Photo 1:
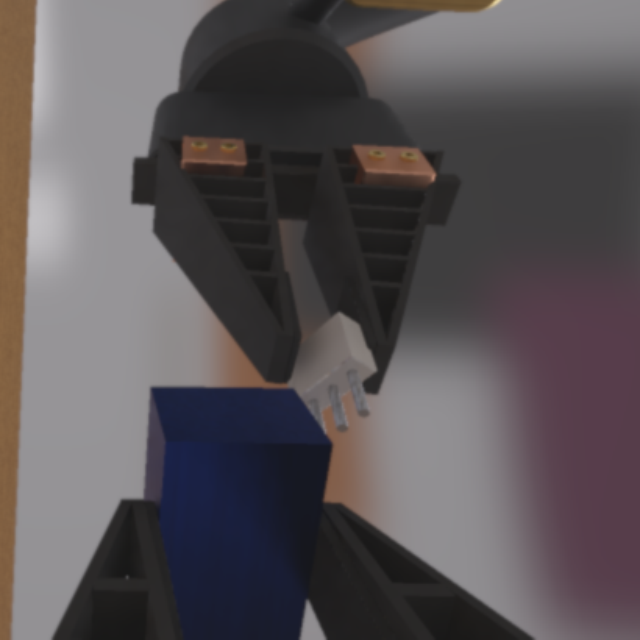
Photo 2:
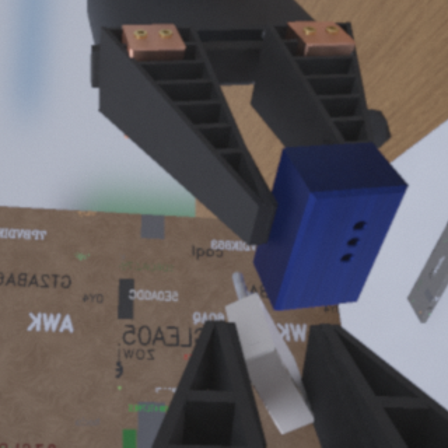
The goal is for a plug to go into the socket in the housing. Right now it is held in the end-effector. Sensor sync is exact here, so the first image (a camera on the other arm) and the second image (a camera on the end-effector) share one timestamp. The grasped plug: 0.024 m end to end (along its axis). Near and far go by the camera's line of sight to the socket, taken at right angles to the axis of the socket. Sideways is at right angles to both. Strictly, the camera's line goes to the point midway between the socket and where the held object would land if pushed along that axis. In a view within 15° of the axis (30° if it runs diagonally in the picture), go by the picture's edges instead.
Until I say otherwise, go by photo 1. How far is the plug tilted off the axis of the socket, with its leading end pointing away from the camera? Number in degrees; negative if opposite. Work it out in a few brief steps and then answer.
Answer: Leading end at (342, 428)
20 mm back along its center line: (324, 354)
If it were straight, that would be at (302, 375)
The difference has a component of 11.9 px towards the camera
At about 4.18 px/mm, that's 11.9 / 4.18 = 2.8 mm
Its tail end leans asin(2.8 / 20) = 8° that way, so its leading end points away from the camera
=> +8
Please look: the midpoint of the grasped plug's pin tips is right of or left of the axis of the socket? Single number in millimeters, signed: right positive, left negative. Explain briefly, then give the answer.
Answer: Leading end at (342, 428), socket at (197, 465)
Gap along the axis ≈ 11.2 mm
Pushed straight in, it lands at (371, 466)
Its miss has a component of 153.2 px right
Scale that way ≈ 6.19 px/mm
Offset = 153.2 / 6.19 = 24.7 mm
=> +24.7
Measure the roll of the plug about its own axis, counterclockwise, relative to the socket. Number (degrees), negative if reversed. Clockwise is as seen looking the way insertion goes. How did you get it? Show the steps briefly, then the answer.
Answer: Across its leading end, its midline runs from (318, 445) to (367, 410)
Matched to the socket, that would run from (334, 450) to (350, 404)
So it's rolled about 31° counterclockwise
=> +31
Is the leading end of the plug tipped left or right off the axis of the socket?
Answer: left
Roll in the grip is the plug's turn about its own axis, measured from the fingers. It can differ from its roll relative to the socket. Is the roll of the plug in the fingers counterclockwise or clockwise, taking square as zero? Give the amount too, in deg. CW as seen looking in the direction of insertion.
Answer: 31° counterclockwise
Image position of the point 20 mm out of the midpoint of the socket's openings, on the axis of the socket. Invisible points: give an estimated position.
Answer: (176, 402)
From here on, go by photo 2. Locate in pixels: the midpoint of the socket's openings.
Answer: (353, 242)
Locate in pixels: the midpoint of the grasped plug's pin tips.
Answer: (248, 295)
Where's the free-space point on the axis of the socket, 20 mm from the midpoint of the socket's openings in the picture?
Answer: (404, 320)
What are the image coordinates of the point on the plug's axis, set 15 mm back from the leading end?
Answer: (265, 351)
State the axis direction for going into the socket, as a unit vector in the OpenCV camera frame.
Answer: [-0.16, -0.56, 0.81]
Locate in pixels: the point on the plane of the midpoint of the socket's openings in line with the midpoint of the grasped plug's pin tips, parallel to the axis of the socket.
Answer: (231, 252)
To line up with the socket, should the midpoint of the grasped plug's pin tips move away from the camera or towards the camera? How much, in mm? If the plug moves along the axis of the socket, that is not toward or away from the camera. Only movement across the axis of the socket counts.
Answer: 14.9 mm away
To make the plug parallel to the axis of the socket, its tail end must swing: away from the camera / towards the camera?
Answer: away
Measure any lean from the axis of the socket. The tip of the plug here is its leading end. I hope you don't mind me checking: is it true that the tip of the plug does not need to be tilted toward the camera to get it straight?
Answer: No
